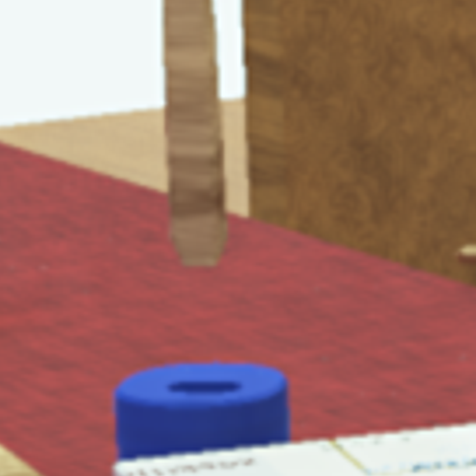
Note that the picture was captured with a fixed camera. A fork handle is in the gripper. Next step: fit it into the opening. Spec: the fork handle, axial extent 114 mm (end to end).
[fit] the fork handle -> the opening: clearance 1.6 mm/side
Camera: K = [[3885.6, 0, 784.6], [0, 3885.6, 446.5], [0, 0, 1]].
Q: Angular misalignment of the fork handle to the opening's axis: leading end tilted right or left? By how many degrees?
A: 0°

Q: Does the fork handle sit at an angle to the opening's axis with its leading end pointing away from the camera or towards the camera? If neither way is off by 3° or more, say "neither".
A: neither

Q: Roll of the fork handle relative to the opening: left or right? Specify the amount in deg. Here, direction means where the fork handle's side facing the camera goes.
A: Unclear from this view: probably between 25° left and 4° right. A closer look or another angle would help.

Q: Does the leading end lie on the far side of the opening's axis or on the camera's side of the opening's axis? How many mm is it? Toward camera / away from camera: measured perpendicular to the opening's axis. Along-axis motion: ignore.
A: Unclear from this view: somewhere between 5.0 mm to the camera's side and 6.0 mm to the far side. A closer look or another angle would help.
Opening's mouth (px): x=204, y=387
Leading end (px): x=200, y=264
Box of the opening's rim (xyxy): [166, 380, 242, 393]
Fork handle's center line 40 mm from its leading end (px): x=188, y=20
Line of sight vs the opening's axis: 77°
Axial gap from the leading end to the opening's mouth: 20.3 mm
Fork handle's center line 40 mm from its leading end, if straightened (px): x=188, y=20
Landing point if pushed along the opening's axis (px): x=206, y=385
